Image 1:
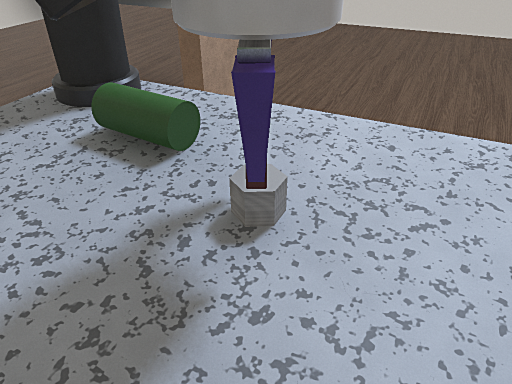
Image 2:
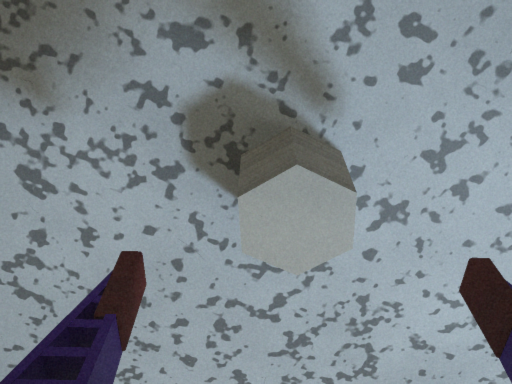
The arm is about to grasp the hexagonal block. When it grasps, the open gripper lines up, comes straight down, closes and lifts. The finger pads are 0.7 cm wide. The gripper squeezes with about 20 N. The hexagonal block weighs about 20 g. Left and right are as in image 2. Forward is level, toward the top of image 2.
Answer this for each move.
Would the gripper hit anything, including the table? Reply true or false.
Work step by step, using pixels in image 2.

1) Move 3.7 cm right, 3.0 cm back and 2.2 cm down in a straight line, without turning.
Path of the gripper's tip: (304, 271) to (413, 301)
Height above the table: 4.6 cm to 2.4 cm
Nothing is in the way.
Answer: false
